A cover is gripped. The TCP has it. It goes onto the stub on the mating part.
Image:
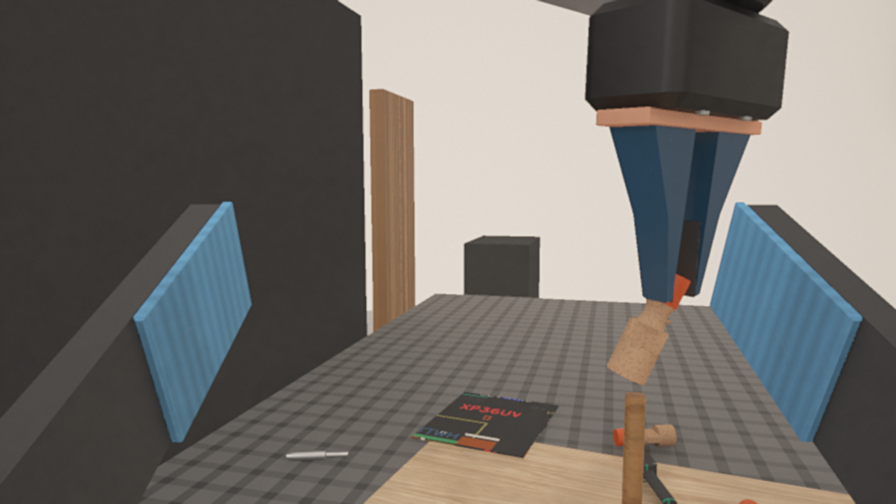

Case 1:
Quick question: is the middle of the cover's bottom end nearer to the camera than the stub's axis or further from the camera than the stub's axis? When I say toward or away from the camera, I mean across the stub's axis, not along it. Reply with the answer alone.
Further

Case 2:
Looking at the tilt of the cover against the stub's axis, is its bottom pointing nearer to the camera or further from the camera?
Nearer

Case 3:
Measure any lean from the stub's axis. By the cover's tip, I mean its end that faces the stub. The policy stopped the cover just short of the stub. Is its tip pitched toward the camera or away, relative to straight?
Its tip is pitched toward the camera.

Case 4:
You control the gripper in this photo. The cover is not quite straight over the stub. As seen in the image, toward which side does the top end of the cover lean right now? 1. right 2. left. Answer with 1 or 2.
1

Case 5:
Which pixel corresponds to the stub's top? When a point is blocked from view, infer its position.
(635, 395)

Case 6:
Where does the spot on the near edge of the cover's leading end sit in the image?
(626, 378)

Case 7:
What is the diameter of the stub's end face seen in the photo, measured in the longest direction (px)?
21

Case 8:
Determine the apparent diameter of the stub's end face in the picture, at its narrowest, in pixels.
7

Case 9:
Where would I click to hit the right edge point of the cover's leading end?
(644, 385)

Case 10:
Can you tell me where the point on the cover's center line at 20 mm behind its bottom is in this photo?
(645, 334)

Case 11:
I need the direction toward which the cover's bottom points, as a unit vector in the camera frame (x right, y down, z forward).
[-0.43, 0.90, 0.05]

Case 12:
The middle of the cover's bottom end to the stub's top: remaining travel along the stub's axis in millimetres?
7.5 mm

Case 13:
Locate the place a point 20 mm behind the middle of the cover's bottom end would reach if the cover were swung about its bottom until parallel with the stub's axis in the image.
(626, 331)

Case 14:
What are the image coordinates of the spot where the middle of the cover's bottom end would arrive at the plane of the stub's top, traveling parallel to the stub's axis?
(624, 391)
